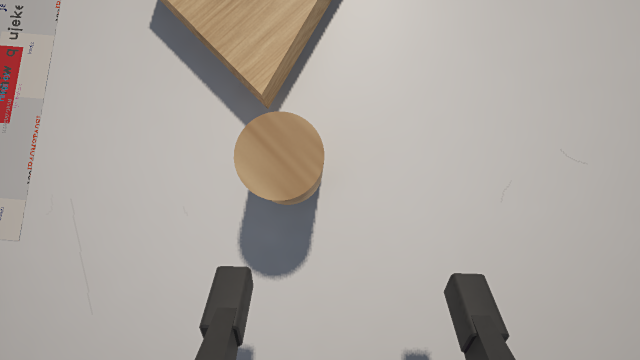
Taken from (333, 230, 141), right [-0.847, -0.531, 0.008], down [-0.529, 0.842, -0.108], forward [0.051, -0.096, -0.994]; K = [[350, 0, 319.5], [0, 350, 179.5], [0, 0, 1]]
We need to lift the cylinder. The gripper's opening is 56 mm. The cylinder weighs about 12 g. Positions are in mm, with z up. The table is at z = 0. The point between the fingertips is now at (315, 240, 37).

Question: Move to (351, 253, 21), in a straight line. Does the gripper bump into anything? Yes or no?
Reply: No

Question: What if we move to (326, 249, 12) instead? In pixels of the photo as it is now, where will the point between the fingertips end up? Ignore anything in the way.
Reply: (305, 272)
